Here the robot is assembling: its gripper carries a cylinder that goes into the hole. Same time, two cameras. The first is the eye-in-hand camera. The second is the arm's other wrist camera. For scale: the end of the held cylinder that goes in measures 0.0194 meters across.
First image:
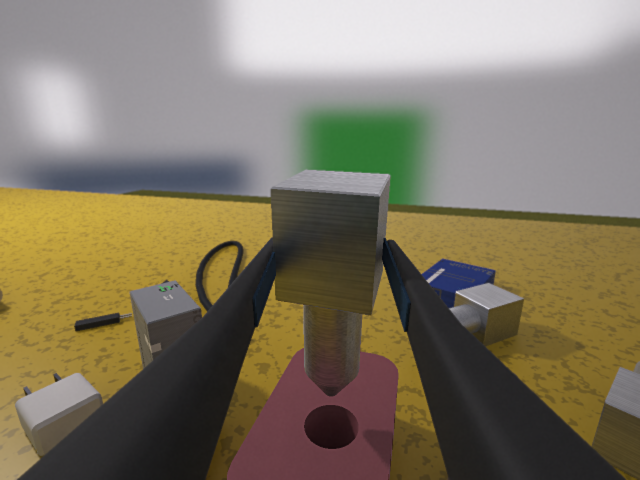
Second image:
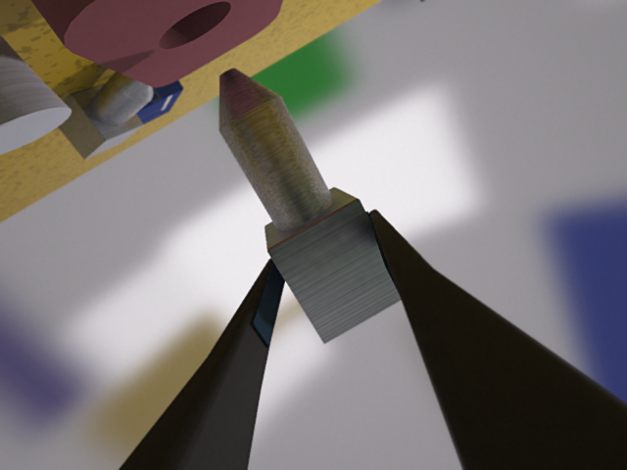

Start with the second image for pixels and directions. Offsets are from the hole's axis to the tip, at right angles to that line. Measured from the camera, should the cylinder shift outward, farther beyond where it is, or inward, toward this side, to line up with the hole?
Inward

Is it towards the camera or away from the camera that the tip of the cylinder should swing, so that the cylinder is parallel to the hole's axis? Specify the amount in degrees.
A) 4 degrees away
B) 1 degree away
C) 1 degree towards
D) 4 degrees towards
D

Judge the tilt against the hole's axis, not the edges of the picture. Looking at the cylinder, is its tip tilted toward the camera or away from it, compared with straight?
away

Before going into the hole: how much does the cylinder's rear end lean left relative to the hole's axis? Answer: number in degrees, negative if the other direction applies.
1

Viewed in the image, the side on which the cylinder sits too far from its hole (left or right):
Right

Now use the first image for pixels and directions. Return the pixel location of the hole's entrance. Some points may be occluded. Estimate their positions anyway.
(331, 425)

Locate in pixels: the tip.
(331, 391)

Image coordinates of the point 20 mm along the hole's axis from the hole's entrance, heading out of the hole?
(331, 379)

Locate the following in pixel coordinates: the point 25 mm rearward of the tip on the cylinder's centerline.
(332, 334)

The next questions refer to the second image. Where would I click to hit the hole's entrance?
(195, 26)

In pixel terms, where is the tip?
(227, 72)

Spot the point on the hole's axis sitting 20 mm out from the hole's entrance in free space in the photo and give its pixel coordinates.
(241, 104)

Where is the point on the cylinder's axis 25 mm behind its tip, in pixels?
(274, 158)

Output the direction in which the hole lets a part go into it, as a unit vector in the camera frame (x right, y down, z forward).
[-0.47, -0.80, -0.36]

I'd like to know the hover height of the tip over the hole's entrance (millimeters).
11.4

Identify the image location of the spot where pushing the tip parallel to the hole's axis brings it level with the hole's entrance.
(201, 28)

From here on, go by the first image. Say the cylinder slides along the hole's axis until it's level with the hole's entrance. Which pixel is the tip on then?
(330, 416)

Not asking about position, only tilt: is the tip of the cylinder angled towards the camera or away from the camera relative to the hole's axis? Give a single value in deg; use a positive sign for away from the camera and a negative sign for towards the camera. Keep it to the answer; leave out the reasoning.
4
